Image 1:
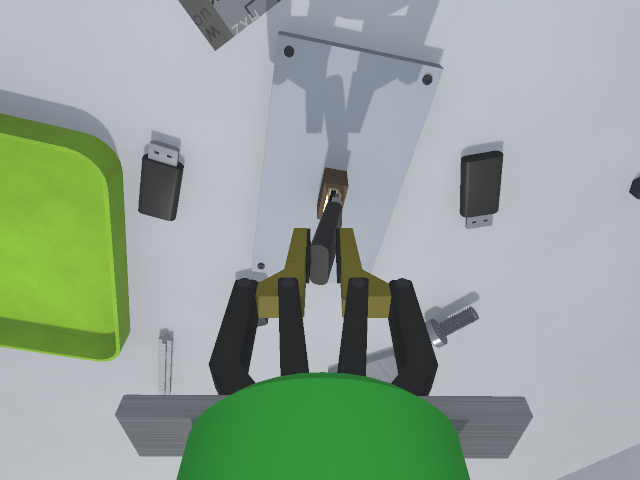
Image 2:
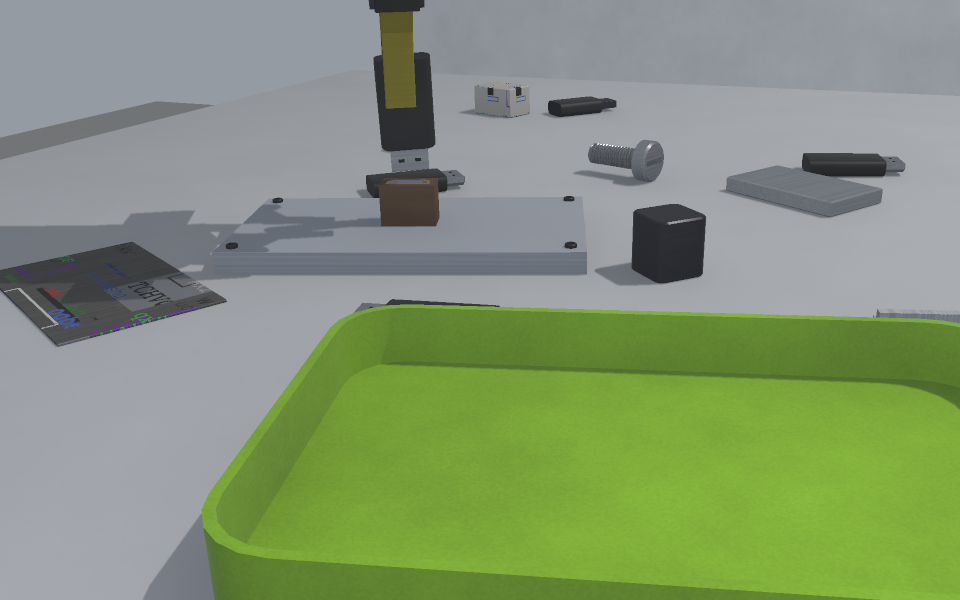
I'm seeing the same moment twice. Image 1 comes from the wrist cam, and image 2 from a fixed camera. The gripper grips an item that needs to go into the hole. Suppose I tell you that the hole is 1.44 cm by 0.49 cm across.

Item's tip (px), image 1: (337, 210)
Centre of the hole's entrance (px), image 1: (332, 203)
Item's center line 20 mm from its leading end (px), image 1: (329, 233)
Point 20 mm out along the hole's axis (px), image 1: (333, 226)
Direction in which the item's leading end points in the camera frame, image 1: [0.20, -0.57, 0.80]
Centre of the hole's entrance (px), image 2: (408, 181)
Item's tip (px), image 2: (410, 168)
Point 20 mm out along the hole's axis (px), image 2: (405, 128)
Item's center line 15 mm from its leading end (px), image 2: (407, 131)
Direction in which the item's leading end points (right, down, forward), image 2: [0.03, 0.84, 0.54]
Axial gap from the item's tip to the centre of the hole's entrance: 4.6 mm
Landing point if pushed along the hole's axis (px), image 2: (411, 180)
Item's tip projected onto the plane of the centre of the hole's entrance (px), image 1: (336, 205)
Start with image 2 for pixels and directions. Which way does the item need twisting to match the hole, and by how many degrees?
Clockwise, 10.9°
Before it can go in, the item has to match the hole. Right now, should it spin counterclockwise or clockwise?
clockwise
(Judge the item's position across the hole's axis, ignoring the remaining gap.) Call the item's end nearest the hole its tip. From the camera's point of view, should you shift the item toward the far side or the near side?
The near side
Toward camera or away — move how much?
2.3 mm toward the camera.
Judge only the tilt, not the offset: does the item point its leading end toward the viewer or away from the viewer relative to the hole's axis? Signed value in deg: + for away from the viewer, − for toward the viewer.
11.3
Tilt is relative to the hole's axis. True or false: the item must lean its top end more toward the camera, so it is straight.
False
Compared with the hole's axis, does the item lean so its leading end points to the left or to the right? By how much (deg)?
1.3 deg right
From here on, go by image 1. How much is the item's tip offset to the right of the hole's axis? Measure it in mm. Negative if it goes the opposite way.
2.2
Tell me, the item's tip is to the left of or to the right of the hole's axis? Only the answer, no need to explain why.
Right
